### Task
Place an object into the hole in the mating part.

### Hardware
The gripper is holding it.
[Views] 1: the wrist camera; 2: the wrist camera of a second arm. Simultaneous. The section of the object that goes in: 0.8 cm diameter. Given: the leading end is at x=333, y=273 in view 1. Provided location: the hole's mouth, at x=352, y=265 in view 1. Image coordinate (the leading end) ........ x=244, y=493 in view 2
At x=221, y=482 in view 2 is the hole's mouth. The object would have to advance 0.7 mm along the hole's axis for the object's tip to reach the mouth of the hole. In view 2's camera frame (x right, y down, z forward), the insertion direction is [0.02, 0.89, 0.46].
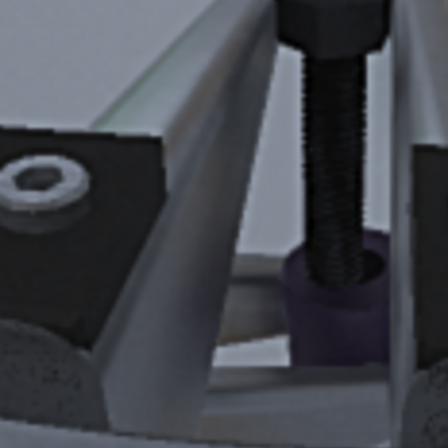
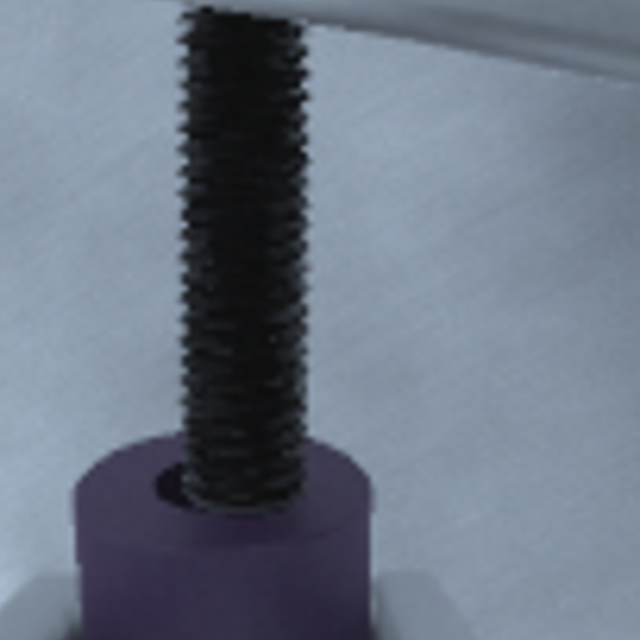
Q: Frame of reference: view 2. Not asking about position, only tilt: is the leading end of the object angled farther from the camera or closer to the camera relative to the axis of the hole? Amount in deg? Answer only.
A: 3 degrees closer
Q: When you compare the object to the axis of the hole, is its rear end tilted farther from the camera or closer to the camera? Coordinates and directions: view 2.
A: Farther
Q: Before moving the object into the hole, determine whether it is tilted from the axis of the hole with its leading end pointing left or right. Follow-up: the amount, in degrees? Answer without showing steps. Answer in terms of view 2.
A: 1 degree left
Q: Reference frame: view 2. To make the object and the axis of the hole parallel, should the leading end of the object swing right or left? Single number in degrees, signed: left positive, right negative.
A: -1
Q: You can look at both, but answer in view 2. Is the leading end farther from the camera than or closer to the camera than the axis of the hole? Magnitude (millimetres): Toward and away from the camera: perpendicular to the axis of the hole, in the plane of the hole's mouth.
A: 3 mm closer
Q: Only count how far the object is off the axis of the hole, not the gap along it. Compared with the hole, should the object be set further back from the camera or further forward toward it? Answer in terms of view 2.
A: Further back
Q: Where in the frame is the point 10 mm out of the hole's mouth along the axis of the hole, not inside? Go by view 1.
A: x=349, y=203
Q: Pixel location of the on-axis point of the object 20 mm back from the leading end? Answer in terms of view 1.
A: x=334, y=140
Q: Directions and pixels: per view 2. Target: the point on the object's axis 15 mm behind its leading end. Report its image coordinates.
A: x=244, y=257
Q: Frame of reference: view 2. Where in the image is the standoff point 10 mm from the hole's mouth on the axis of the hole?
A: x=216, y=335
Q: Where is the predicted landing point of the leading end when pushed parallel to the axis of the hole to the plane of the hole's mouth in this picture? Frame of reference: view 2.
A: x=244, y=503
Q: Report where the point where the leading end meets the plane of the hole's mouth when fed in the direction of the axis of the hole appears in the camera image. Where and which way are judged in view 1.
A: x=333, y=277
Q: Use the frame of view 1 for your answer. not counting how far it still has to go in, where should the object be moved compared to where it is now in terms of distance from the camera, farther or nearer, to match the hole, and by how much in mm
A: farther, 2 mm
